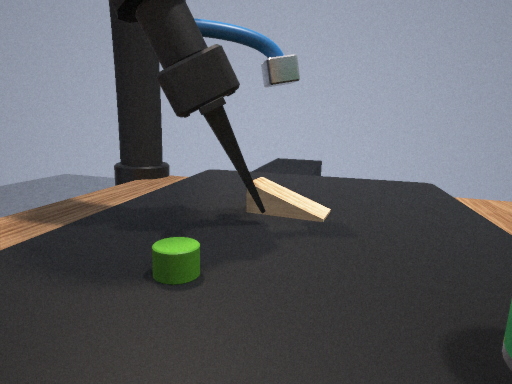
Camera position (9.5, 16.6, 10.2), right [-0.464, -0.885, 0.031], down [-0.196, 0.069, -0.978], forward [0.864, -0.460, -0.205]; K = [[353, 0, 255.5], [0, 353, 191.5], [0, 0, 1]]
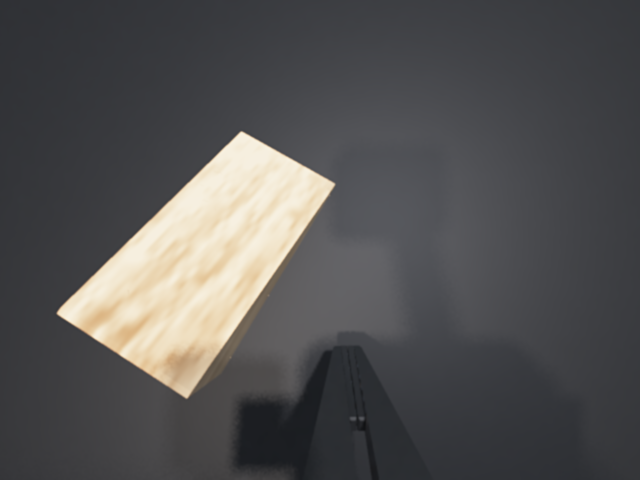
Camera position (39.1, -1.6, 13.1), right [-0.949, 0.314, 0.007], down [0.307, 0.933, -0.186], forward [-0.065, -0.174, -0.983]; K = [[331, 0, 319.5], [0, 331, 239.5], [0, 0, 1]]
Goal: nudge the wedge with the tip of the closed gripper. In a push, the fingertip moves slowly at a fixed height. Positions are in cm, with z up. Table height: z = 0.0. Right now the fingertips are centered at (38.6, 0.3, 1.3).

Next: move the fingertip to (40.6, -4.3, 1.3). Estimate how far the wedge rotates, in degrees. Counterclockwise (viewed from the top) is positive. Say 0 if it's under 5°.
23
